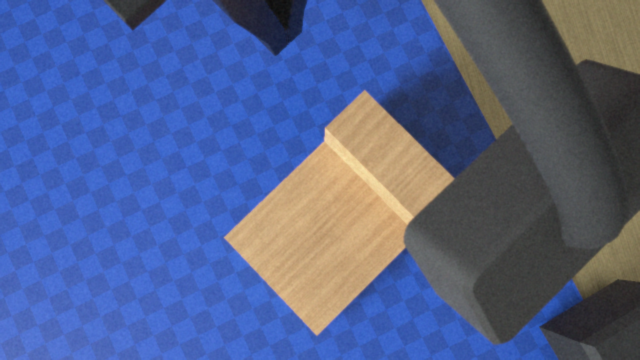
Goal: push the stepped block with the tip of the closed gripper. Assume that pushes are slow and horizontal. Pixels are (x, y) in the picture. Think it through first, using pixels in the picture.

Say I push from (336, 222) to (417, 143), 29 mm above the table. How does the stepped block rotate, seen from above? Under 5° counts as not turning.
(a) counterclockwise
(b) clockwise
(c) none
Center of mass: (354, 203)
Looking along the push, its line passes 1 mm right of the center of mass.
That leaves almost no lever to turn it.
Answer: c
